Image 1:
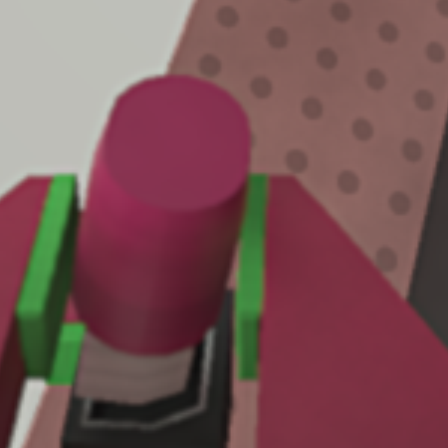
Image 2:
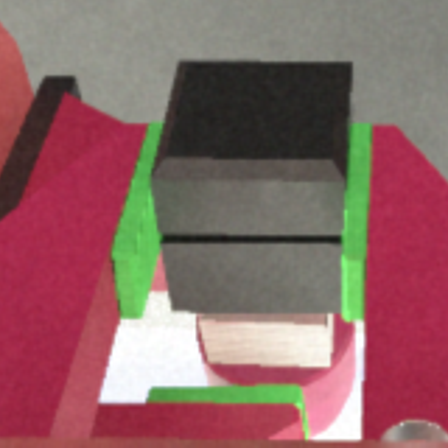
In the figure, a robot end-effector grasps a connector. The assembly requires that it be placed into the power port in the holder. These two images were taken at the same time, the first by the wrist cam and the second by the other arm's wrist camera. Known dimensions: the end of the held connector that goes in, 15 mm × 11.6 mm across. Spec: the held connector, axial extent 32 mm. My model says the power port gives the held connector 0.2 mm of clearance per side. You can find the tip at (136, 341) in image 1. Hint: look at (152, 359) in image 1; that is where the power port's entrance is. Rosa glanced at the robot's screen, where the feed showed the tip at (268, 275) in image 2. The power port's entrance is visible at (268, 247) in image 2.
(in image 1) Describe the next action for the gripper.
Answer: Tilt the connector's rear end 9° to the left and 2° further from the camera, pivoting on its tip. Shift the connector 1.6 mm to the right. Then slide it straight in.
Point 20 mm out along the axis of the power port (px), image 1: (146, 239)
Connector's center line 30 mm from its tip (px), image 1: (175, 154)
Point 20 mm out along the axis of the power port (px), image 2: (277, 346)
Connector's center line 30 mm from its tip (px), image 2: (284, 377)
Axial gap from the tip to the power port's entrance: 2.9 mm
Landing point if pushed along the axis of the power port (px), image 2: (267, 260)
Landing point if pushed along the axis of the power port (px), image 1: (137, 358)

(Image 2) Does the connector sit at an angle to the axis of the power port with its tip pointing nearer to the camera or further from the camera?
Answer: Nearer

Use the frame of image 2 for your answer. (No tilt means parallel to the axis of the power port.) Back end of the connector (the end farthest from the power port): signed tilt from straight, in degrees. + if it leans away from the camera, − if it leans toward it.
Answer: 9°
